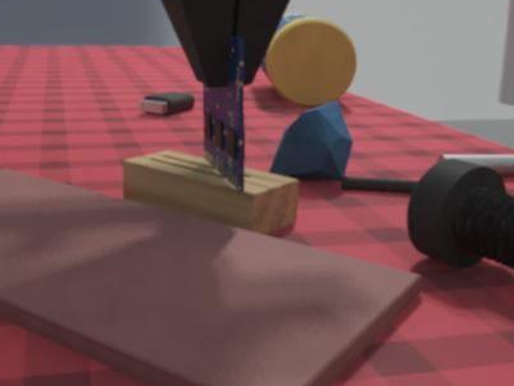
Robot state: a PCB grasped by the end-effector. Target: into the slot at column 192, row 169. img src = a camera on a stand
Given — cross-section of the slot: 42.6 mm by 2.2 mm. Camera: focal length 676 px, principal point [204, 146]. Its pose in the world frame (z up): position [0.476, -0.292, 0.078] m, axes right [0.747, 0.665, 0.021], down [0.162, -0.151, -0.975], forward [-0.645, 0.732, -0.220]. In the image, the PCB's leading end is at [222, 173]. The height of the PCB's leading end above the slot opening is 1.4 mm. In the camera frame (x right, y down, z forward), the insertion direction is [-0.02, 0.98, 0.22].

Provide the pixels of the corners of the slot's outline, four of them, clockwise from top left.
[149, 159], [153, 158], [239, 179], [235, 181]

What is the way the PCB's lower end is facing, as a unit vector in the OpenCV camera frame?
[0.02, 0.97, 0.24]

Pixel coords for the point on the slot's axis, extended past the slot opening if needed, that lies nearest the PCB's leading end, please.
[192, 165]

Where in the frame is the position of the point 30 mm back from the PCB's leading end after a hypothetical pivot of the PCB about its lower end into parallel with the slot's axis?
[224, 88]

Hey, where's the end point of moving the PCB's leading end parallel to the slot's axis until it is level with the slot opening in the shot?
[222, 177]

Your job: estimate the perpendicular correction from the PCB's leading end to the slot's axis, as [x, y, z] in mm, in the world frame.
[-15.4, 1.1, 0.0]

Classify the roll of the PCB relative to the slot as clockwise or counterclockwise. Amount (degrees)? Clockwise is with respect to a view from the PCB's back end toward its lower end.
Clockwise, 33 deg

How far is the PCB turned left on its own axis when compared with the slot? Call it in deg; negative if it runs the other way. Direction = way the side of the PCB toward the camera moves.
33

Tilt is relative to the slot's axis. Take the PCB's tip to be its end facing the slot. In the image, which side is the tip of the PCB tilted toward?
Right

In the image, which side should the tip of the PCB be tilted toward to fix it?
Left

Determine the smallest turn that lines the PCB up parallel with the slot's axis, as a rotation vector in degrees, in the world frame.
[-2, 1, 0]

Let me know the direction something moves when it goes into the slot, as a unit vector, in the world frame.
[0.00, 0.00, -1.00]

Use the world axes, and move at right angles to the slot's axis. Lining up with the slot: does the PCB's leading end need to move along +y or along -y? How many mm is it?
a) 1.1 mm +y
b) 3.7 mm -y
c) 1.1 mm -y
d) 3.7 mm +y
a

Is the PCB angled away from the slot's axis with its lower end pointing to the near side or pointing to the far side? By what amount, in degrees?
Far side, 1 deg

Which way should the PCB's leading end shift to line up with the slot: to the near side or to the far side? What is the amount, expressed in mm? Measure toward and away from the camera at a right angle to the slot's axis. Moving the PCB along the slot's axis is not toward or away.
Far side, 11.0 mm

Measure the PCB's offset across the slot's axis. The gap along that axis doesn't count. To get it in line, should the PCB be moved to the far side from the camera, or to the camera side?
To the far side from the camera, 11.0 mm.

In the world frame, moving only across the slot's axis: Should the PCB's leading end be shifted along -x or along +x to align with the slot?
-x

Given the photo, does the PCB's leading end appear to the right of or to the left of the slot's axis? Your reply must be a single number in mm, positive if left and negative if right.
-10.9

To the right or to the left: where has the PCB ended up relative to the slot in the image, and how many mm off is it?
To the right, 10.9 mm
